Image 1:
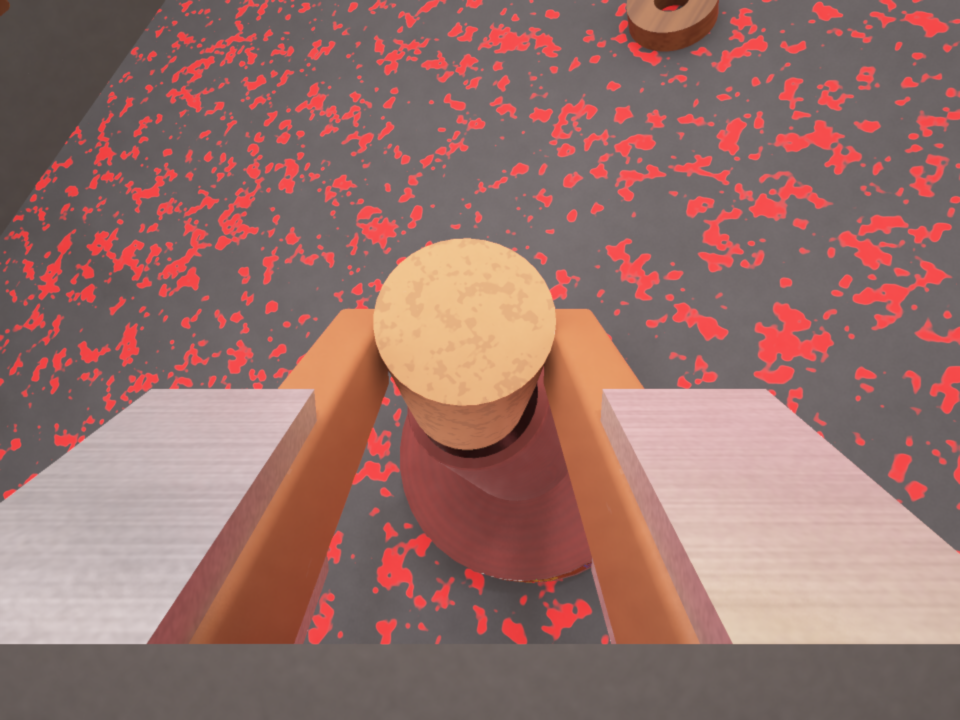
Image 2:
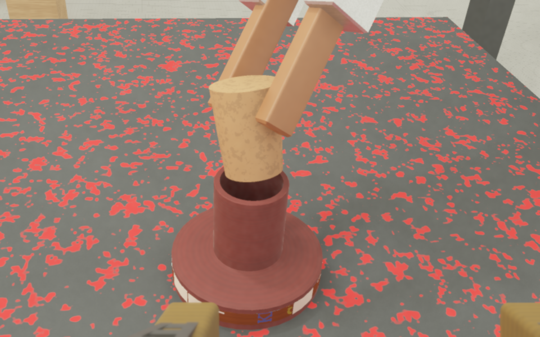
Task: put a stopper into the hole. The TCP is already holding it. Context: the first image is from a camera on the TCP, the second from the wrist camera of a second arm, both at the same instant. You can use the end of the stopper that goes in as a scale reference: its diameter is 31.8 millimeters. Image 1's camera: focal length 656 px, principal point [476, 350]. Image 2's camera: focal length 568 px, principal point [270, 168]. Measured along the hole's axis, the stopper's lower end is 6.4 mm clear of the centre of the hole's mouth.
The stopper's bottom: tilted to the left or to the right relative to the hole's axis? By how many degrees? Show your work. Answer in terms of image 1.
Bottom at [467, 391]
30 mm back along its center line: [465, 346]
If it were straight, that would be at [424, 346]
The difference has a component of 40.1 px to the right
At about 4.62 px/mm, that's 40.1 / 4.62 = 8.7 mm
Its rear end leans asin(8.7 / 30) = 17° that way, so its bottom points to the left
Answer: left, 17°
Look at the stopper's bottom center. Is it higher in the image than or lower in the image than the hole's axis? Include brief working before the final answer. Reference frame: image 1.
Bottom at [467, 391], hole at [476, 395]
Gap along the axis ≈ 6.4 mm
Pushed straight in, it lands at [475, 399]
Its miss has a component of 3.4 px toward the bottom of the picture
Scale that way ≈ 3.71 px/mm
Offset = 3.4 / 3.71 = 0.9 mm
Answer: lower
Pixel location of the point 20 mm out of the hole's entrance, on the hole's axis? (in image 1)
[450, 369]
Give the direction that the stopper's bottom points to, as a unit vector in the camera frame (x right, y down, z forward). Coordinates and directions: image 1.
[0.00, 0.36, 0.93]
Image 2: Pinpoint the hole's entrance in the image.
[251, 180]
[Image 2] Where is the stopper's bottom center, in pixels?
[254, 170]
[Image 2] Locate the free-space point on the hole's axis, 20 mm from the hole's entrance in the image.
[253, 148]
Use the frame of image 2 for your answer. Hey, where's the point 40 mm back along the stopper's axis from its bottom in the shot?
[245, 92]
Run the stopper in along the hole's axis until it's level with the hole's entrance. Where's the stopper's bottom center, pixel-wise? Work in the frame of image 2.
[253, 180]
